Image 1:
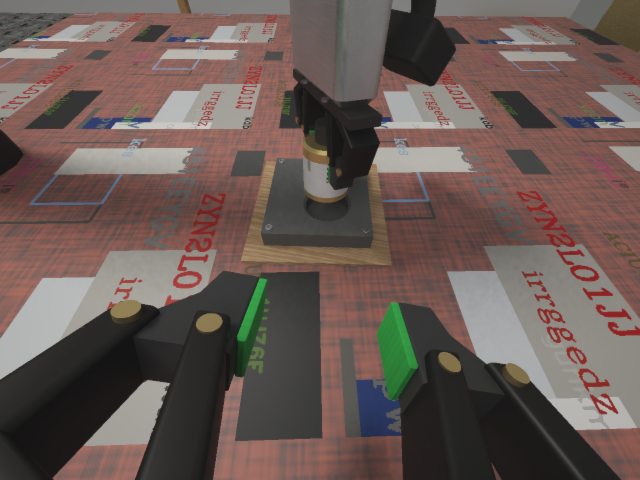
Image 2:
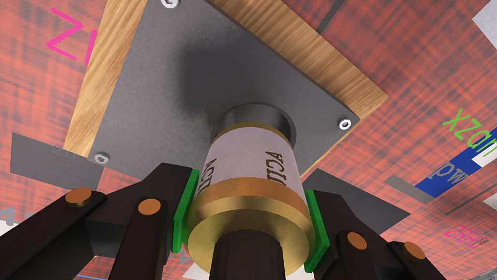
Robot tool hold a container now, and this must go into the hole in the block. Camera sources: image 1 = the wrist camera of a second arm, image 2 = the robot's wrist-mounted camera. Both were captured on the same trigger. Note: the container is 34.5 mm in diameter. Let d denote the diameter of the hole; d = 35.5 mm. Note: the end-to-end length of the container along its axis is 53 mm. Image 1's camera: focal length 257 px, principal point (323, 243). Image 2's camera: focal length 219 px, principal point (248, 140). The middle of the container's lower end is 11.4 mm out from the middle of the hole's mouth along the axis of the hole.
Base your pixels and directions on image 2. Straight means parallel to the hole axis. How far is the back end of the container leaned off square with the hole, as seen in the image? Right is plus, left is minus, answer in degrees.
-5°

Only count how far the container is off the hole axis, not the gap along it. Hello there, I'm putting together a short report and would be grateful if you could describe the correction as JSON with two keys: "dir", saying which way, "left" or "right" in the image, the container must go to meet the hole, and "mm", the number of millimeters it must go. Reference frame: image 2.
{"dir": "right", "mm": 2.2}

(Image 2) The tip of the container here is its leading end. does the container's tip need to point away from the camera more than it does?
no

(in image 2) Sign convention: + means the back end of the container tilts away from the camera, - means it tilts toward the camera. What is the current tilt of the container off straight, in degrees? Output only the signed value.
-5
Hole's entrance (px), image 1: (327, 203)
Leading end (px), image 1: (325, 191)
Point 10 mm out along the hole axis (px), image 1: (327, 194)
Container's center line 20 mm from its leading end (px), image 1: (326, 168)
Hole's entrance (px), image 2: (253, 141)
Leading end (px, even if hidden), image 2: (250, 157)
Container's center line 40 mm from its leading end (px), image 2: (248, 246)
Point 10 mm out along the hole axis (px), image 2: (255, 154)
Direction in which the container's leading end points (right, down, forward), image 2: [0.03, -0.50, 0.86]
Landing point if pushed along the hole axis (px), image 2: (249, 141)
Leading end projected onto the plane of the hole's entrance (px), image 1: (325, 201)

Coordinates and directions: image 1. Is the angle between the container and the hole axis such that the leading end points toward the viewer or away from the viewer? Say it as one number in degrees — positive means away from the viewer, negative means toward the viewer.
-7
